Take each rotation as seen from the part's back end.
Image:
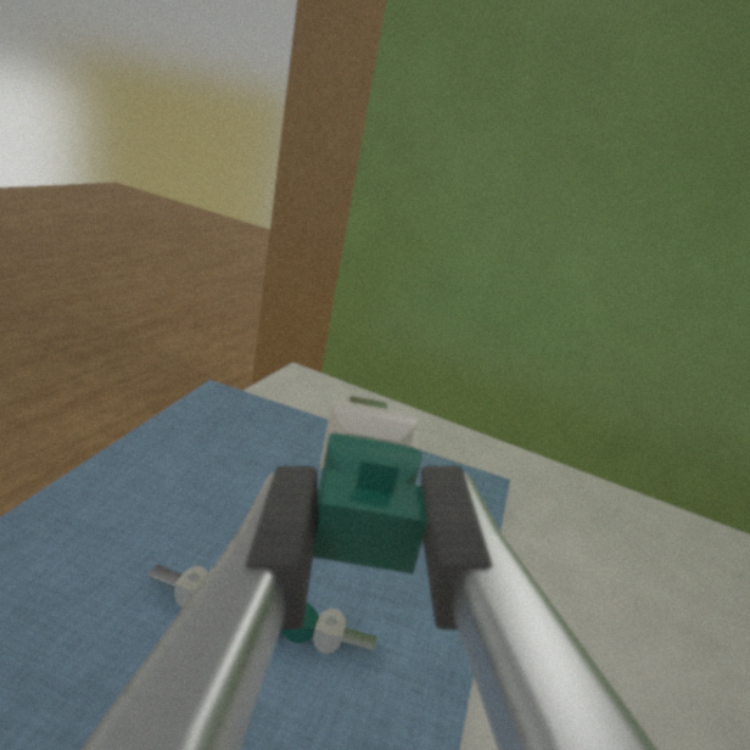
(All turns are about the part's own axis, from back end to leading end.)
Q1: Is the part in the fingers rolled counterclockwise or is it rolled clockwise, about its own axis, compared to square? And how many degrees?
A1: clockwise, 11 degrees

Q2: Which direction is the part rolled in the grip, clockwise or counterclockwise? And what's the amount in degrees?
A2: clockwise, 11 degrees
